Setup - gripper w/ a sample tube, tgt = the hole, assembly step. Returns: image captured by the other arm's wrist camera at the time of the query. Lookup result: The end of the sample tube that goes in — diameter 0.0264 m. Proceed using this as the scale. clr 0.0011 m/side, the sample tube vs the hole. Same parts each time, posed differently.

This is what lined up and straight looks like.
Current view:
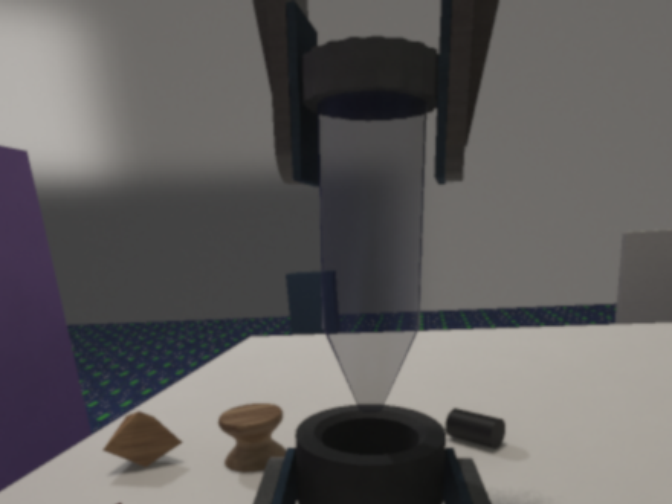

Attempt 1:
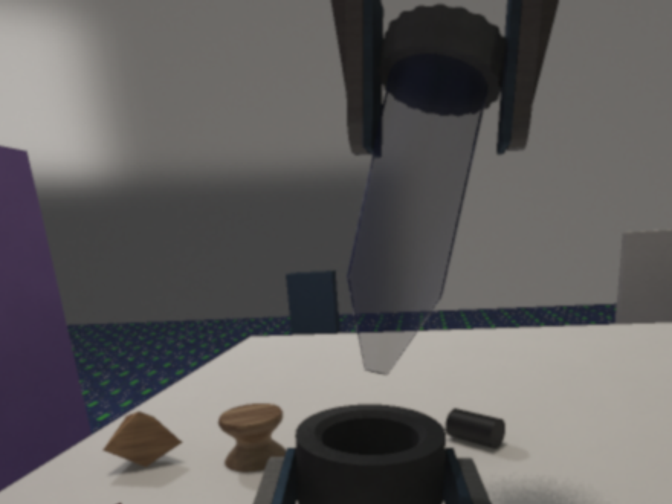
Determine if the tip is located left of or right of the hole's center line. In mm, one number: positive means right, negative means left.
1.5

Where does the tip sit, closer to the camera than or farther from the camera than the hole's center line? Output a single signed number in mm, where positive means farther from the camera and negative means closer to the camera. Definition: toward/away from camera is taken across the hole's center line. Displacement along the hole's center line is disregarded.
-2.9
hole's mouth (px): [370, 429]
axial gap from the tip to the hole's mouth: 18.3 mm

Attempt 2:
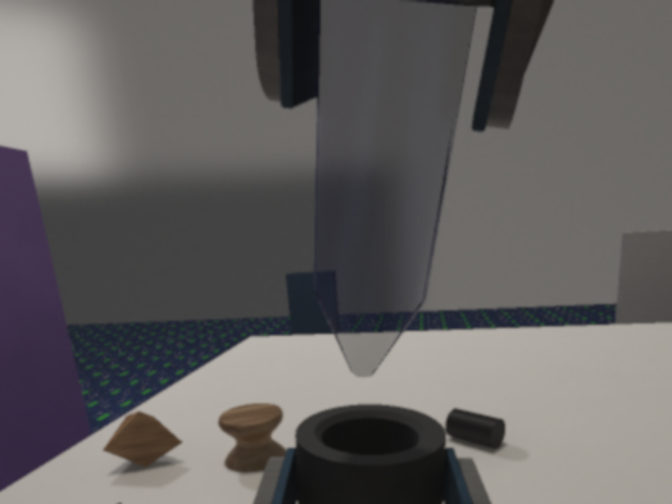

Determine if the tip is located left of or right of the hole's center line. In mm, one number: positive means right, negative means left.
-2.2

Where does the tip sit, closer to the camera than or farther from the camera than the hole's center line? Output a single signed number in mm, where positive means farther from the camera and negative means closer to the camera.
-7.2
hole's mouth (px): [370, 429]
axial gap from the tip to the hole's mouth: 20.3 mm

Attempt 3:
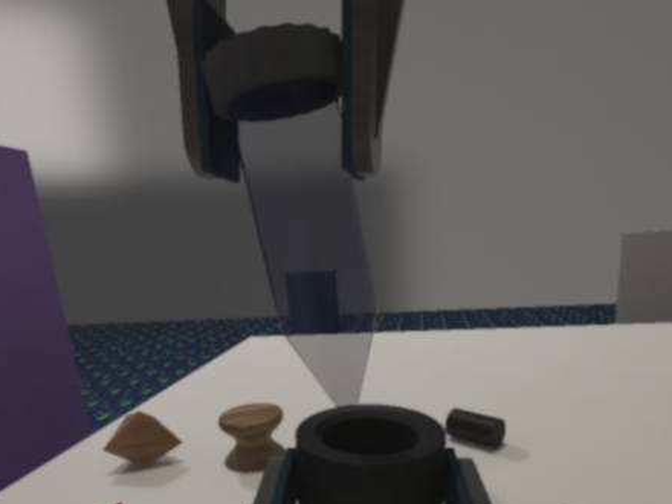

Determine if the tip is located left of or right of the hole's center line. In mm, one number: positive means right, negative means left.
-6.6

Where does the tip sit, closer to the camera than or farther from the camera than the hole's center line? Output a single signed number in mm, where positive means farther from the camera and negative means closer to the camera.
-2.7
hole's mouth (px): [370, 429]
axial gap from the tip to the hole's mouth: 9.2 mm

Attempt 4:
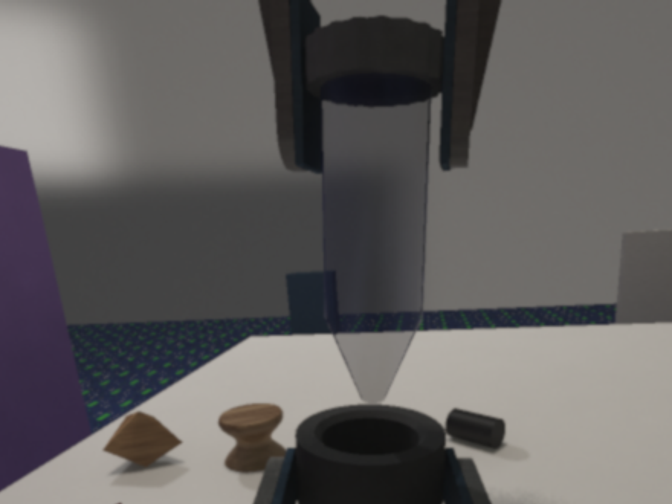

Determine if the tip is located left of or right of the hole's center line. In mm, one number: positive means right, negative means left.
0.6

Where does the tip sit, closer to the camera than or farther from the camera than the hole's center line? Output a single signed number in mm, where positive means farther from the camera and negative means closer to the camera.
-0.9
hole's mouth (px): [370, 429]
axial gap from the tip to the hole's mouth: 9.8 mm

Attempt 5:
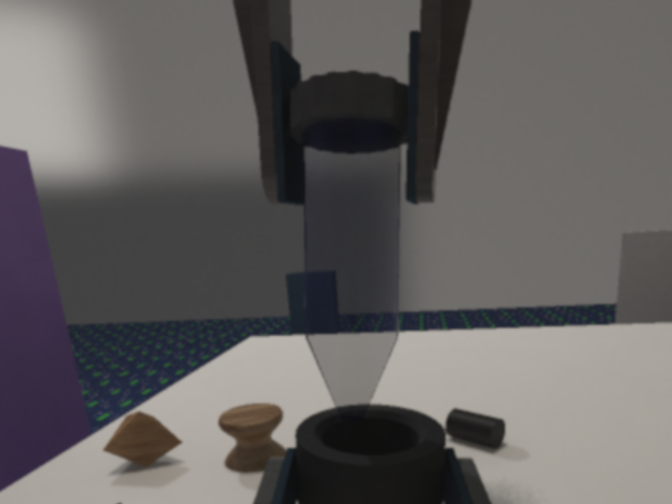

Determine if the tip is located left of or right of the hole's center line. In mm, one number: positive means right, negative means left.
-5.4

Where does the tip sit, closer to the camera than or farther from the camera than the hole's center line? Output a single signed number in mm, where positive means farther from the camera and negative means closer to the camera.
1.8
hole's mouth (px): [370, 429]
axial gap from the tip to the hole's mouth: 2.8 mm

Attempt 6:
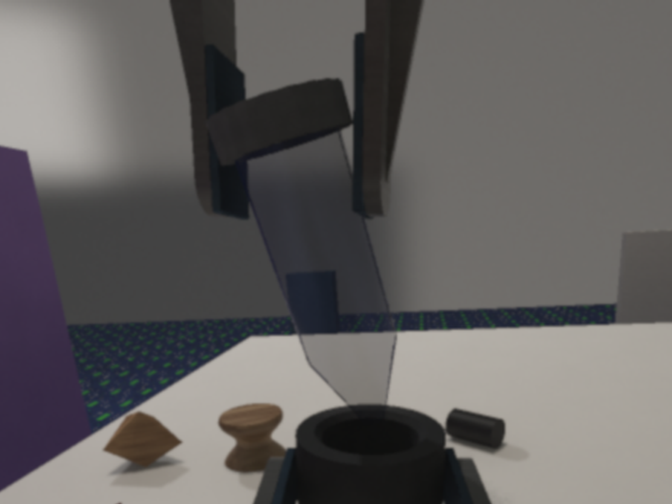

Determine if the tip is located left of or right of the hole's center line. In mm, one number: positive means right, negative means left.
1.1

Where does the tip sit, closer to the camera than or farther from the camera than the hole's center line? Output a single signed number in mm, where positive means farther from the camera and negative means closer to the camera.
6.1
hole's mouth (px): [370, 429]
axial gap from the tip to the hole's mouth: 1.1 mm

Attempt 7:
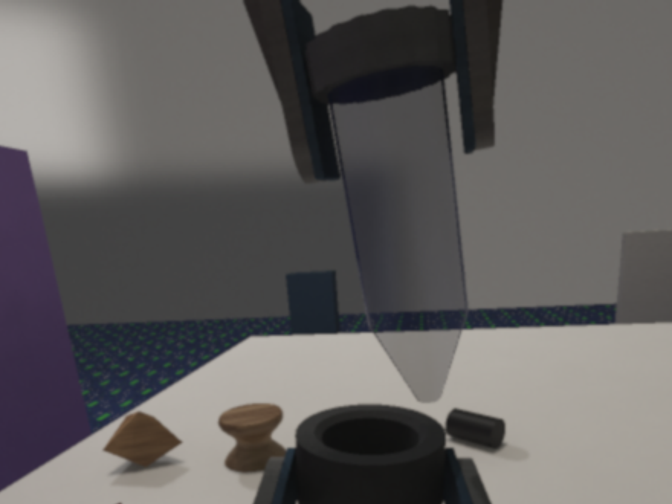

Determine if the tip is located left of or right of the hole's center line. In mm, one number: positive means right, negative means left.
16.4

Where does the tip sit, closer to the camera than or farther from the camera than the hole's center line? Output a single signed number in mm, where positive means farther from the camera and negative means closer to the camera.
-1.3
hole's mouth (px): [370, 429]
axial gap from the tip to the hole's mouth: 10.7 mm
